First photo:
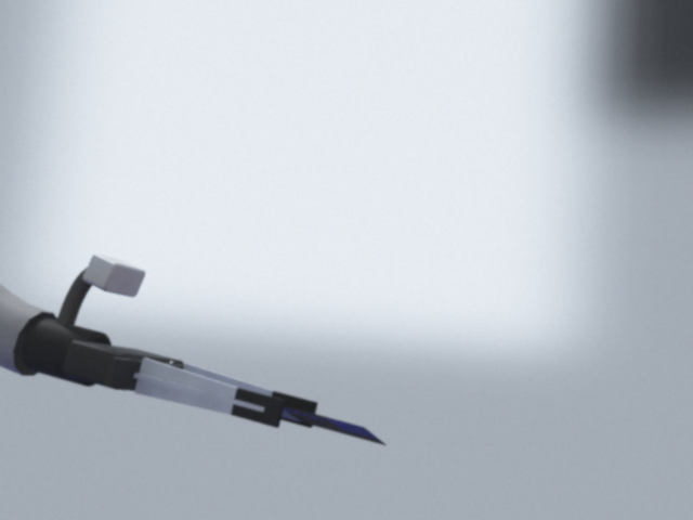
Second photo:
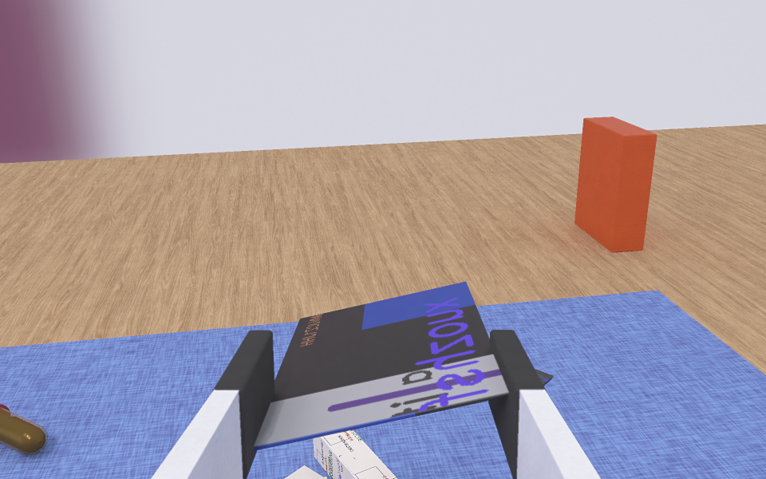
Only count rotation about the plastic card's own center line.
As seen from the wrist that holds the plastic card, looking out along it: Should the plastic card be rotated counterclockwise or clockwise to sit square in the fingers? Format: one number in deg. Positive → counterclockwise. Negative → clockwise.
-13
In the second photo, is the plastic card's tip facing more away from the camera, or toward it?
away
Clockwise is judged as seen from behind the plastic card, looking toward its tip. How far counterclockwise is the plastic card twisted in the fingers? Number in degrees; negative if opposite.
13
